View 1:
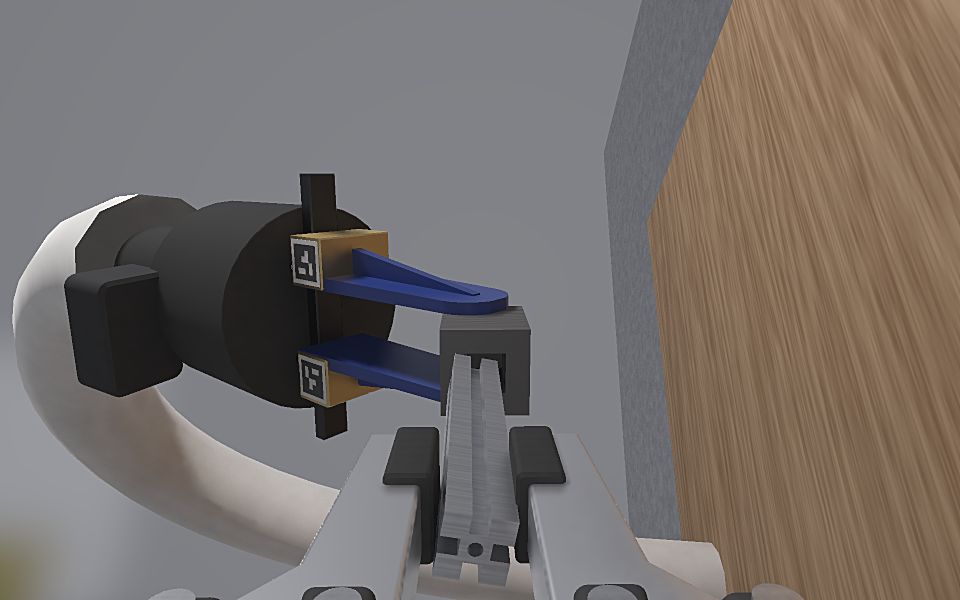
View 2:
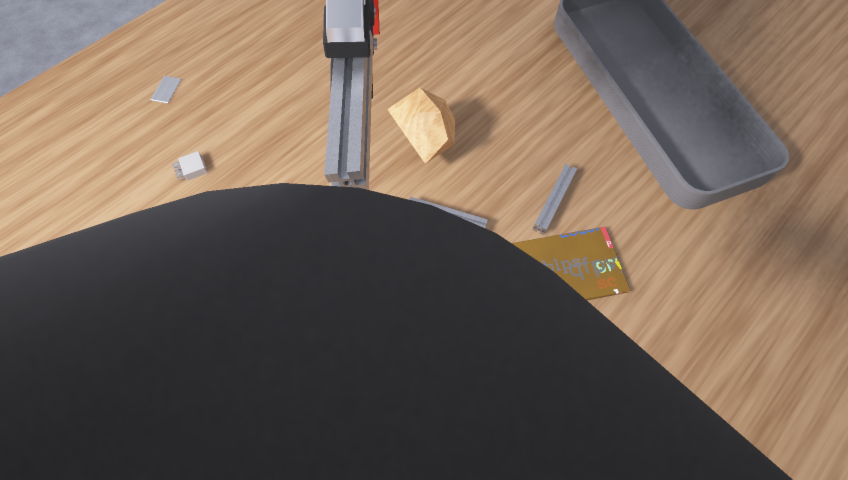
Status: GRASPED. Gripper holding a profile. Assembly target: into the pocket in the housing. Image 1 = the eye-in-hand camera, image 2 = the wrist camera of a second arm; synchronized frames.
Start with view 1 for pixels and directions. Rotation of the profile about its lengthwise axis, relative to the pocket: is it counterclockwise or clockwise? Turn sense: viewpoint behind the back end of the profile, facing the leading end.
clockwise
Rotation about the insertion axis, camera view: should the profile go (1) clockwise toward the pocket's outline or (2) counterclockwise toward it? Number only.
2
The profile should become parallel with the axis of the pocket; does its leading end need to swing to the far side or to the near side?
far side
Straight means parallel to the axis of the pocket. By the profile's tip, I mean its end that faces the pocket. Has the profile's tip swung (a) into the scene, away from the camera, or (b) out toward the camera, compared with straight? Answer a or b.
b
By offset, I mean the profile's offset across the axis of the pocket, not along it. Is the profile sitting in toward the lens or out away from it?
in
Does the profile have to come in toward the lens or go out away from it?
out
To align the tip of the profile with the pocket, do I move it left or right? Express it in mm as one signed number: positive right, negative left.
3.1
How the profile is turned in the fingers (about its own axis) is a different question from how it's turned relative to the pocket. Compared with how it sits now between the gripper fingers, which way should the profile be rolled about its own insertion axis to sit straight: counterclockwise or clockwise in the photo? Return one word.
counterclockwise
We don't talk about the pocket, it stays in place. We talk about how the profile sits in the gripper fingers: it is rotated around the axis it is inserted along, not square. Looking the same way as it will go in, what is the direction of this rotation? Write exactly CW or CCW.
CW
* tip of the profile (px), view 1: [472, 377]
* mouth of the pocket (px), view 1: [485, 373]
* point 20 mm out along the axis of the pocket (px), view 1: [487, 403]
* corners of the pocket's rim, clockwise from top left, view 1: [464, 353], [505, 353], [505, 392], [464, 393]
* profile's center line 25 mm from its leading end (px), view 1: [473, 423]
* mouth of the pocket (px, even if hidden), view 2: [357, 221]
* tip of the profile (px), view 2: [347, 183]
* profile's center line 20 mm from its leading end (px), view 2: [350, 128]
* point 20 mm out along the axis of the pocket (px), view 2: [357, 163]
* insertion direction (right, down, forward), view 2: [0.06, 0.88, -0.48]
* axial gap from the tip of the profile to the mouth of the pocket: 10.6 mm
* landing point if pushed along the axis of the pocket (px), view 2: [346, 215]
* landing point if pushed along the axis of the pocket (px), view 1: [472, 363]
